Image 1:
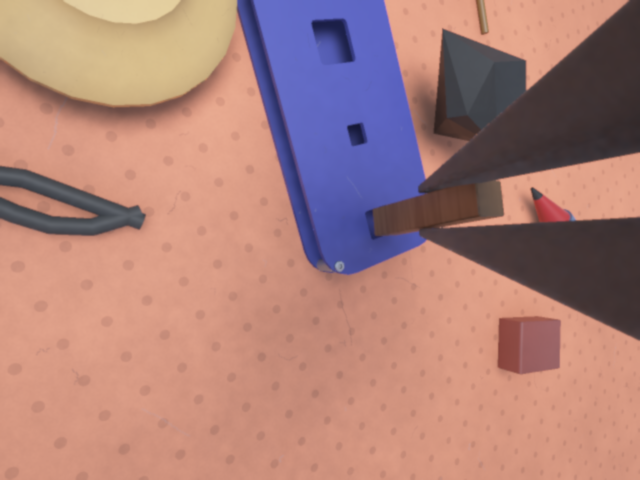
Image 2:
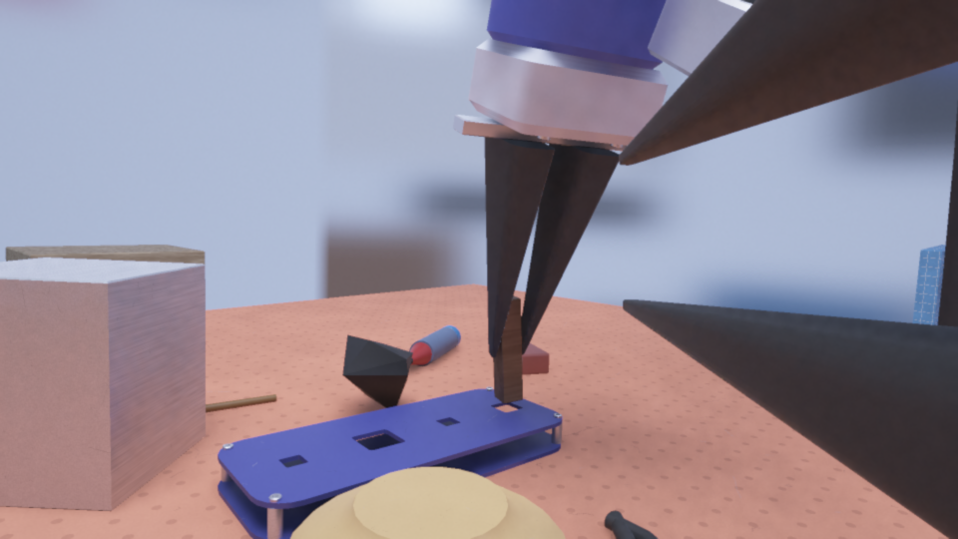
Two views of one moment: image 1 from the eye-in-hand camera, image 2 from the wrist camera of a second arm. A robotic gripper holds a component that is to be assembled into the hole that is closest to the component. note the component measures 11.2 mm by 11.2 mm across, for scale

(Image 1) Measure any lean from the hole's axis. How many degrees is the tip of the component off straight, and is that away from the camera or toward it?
2°, away from the camera
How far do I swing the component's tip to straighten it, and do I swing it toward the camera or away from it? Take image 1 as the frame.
2°, toward the camera
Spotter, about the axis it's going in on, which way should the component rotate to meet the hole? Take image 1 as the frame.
Counterclockwise
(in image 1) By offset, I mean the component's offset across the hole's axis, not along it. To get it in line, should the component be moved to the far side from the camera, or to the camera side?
To the far side from the camera, 1 mm.
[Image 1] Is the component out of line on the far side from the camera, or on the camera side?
On the camera side, 1 mm.
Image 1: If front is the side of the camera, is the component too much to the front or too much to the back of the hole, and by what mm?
Too much to the front, 1 mm.
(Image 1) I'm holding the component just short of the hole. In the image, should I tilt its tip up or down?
Up
